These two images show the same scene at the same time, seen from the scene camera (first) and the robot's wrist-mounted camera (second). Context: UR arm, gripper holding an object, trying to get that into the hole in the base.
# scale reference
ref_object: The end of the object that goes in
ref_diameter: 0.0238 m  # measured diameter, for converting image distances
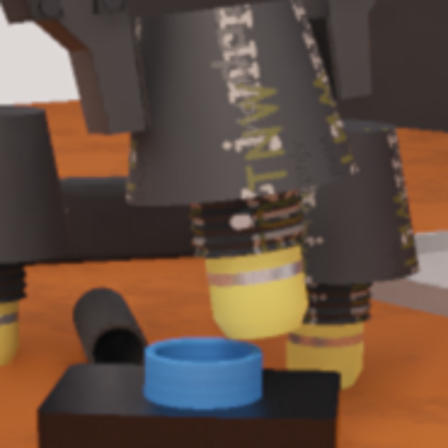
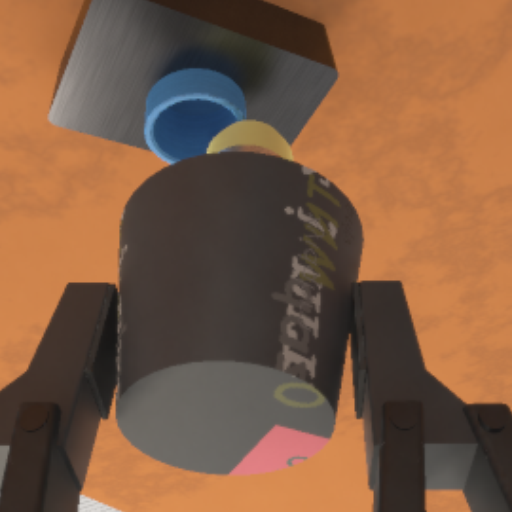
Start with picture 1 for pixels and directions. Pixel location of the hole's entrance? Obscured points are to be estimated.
(203, 349)

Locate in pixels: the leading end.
(263, 330)

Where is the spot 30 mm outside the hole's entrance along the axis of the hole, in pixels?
(205, 231)

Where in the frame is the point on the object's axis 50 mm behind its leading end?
(235, 134)

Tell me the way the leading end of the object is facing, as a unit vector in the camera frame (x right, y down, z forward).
[0.12, 0.98, 0.15]

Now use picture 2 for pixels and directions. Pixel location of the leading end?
(250, 146)

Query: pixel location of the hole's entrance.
(196, 133)

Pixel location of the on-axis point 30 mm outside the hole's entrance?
(198, 215)

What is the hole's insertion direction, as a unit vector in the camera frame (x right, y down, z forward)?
[-0.13, -0.67, 0.73]

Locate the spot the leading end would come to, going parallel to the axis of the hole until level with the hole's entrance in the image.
(249, 136)

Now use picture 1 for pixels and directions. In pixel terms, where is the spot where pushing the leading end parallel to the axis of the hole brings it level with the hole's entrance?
(263, 347)

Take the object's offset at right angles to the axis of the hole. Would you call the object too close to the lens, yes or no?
No

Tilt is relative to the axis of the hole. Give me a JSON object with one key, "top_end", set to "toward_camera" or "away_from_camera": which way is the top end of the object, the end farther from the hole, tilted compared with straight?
{"top_end": "away_from_camera"}

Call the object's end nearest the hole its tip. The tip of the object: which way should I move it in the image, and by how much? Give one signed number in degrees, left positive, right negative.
9°

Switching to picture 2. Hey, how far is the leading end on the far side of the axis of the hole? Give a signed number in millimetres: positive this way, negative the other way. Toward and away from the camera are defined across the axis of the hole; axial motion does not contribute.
2.3

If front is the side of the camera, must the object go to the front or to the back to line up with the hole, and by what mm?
To the front, 2.3 mm.
